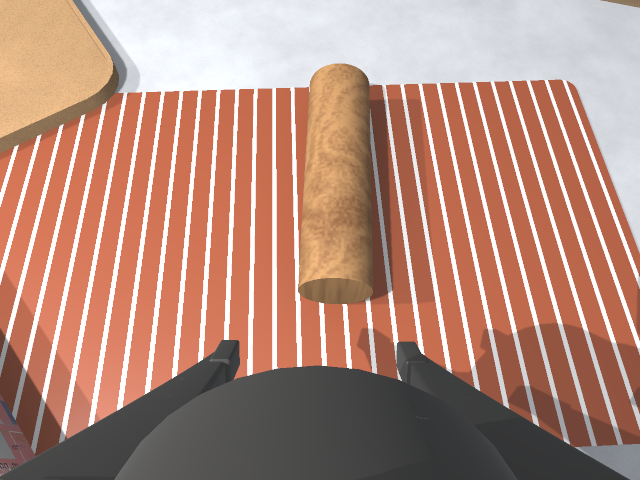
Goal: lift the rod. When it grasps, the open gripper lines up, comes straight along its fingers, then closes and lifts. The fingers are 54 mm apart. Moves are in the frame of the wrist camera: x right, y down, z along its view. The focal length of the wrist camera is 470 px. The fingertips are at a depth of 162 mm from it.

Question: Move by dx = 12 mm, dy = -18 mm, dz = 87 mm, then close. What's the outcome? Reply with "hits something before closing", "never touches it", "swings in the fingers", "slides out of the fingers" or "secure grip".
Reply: slides out of the fingers
